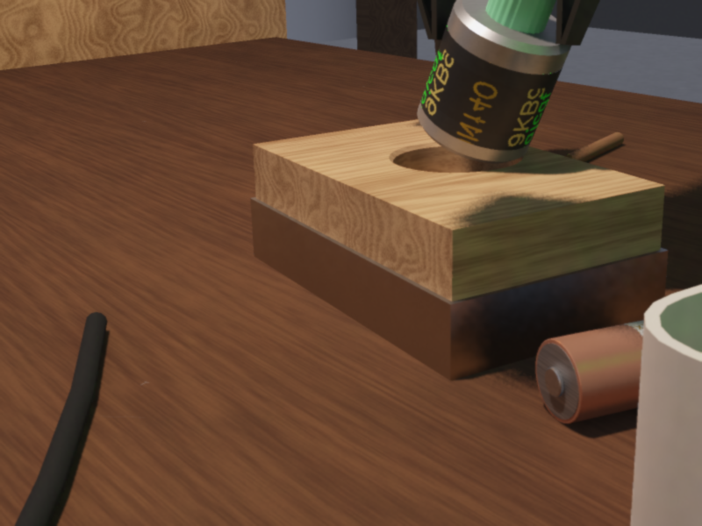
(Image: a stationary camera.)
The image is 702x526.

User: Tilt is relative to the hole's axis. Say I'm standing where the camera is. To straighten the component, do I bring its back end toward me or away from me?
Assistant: Away

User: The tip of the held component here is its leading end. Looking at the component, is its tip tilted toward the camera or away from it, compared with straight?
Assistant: away

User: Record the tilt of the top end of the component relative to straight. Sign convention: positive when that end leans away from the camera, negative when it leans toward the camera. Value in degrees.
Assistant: -15.9°

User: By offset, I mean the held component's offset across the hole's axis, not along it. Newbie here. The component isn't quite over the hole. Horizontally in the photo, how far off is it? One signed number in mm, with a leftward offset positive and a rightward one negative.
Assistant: -4.8 mm

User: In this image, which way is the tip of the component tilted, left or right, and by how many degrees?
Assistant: Left, 18.4 degrees

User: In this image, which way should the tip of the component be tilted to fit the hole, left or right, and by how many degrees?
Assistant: Right, 18.4 degrees

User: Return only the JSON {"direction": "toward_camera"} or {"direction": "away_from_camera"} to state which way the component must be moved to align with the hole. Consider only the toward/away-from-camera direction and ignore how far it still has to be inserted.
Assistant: {"direction": "away_from_camera"}
